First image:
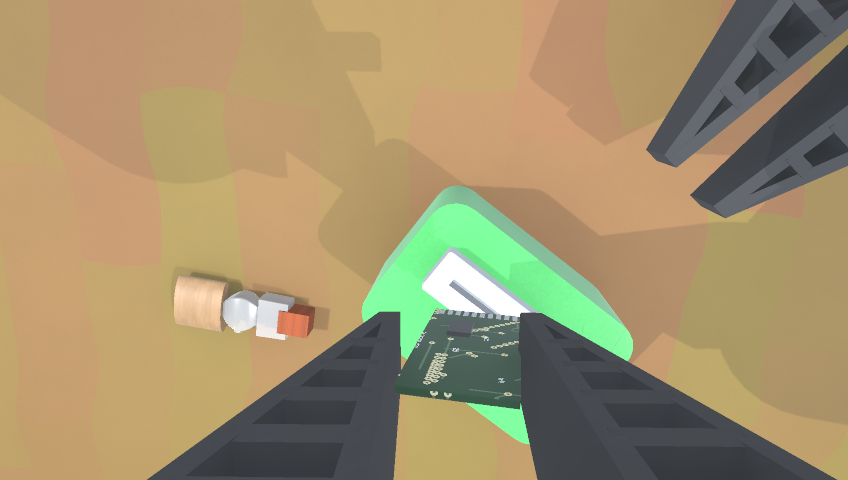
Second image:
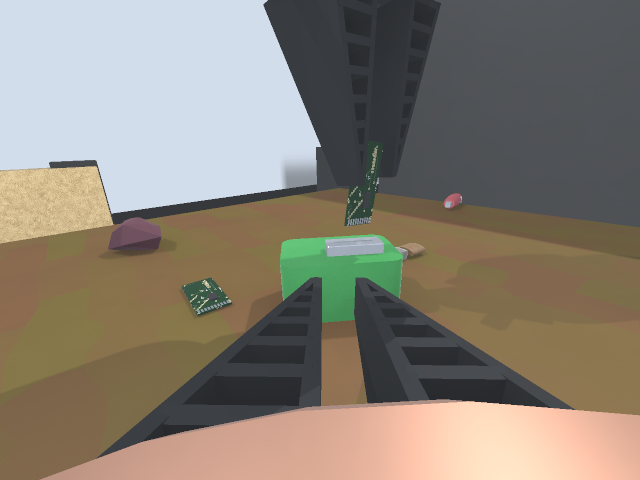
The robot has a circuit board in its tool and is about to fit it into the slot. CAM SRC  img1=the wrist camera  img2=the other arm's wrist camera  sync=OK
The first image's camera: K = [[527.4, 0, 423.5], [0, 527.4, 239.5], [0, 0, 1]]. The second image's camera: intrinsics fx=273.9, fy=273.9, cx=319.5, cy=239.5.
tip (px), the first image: (478, 315)
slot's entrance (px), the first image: (483, 306)
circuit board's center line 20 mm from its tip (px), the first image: (470, 342)
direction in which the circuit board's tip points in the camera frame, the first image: [0.18, -0.16, 0.97]
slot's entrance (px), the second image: (353, 241)
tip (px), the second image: (357, 224)
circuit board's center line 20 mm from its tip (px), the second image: (363, 190)
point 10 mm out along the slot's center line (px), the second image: (353, 225)
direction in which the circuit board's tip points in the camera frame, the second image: [-0.10, 0.95, 0.31]
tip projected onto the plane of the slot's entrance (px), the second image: (357, 241)
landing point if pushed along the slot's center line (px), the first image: (477, 301)
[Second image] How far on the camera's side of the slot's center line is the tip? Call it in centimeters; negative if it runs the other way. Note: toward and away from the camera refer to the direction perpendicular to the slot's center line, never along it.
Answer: -0.03
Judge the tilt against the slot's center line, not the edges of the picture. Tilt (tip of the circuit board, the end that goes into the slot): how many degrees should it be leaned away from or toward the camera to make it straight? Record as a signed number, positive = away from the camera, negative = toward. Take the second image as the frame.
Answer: 2°
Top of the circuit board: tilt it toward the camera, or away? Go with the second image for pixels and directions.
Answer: Toward
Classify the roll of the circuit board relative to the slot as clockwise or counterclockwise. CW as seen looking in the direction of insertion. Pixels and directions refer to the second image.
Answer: counterclockwise
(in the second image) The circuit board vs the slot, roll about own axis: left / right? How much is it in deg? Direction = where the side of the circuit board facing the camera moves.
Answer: 35° right
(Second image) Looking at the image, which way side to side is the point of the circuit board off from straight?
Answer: Left
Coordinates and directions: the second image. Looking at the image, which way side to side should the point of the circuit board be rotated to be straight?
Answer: Right
